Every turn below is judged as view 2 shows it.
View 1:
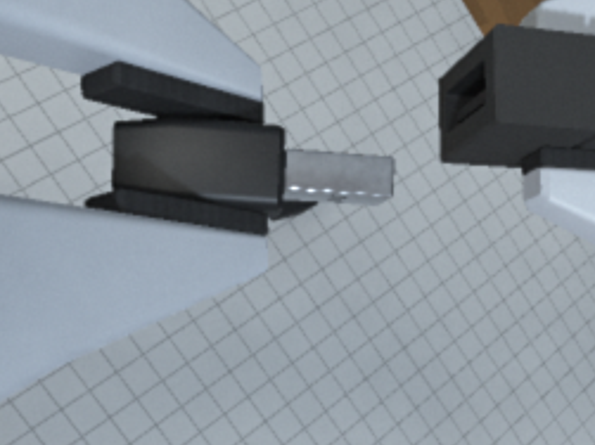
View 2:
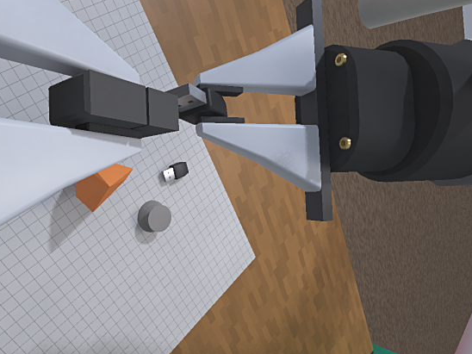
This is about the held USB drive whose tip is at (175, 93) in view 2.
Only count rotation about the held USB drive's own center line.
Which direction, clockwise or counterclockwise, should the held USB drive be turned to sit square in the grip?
Clockwise
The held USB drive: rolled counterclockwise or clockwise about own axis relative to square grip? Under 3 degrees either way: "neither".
Counterclockwise
